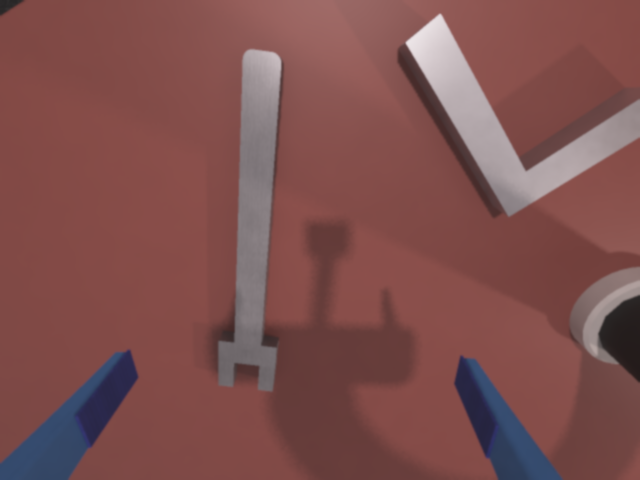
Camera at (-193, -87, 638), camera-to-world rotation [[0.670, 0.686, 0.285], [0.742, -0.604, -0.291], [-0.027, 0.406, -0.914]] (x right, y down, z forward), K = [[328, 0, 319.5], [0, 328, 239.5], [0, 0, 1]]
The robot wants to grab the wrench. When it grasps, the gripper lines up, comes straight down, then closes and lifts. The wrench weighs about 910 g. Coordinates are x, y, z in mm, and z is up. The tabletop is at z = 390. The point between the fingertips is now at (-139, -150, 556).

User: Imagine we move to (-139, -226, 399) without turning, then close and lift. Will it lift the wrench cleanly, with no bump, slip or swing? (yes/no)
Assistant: yes

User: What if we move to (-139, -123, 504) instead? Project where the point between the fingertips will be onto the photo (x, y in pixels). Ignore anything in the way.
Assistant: (348, 250)
